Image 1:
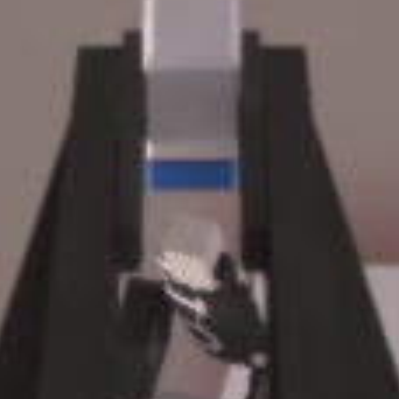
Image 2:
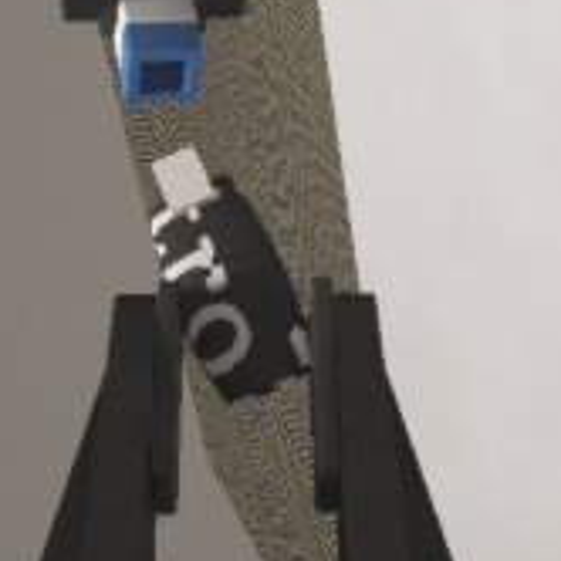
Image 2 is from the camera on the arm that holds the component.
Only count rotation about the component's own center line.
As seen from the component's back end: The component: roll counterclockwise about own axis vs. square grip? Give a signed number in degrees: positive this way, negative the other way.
13
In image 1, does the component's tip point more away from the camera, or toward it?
toward
